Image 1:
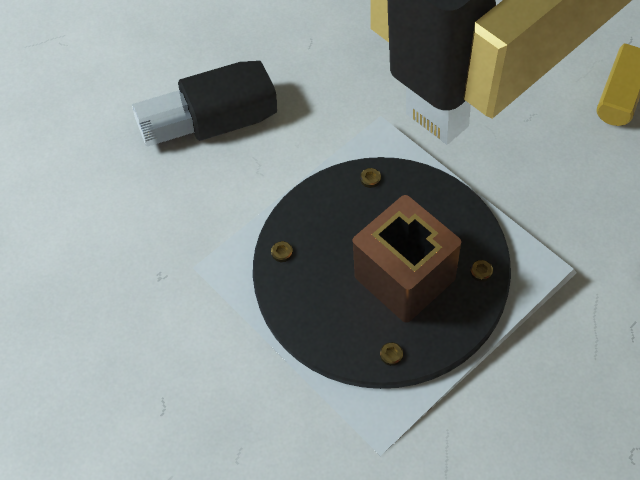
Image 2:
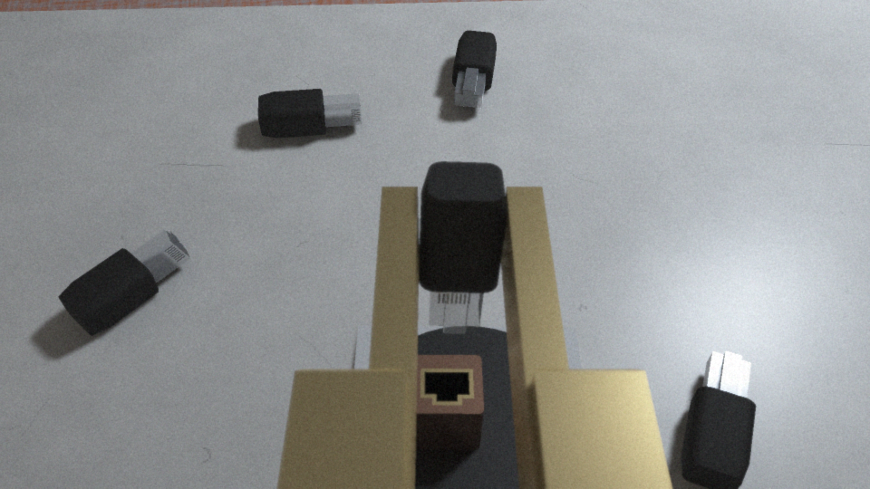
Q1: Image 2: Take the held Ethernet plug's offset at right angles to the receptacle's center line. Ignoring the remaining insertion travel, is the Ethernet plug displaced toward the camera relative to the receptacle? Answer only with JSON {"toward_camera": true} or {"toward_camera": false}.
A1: {"toward_camera": true}
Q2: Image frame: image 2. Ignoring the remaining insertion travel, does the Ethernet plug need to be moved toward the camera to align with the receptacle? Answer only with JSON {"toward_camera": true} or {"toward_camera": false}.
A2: {"toward_camera": false}
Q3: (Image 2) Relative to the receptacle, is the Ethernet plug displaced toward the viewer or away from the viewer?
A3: Toward the viewer
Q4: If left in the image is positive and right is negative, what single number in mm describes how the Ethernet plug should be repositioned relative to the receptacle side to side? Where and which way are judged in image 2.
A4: +1.0 mm
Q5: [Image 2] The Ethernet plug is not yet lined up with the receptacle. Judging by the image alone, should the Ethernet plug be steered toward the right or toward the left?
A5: Toward the left
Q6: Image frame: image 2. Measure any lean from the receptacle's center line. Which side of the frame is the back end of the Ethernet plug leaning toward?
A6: Right
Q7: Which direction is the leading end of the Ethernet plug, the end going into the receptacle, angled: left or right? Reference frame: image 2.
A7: left
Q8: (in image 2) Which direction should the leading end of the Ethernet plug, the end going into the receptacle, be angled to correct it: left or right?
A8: right
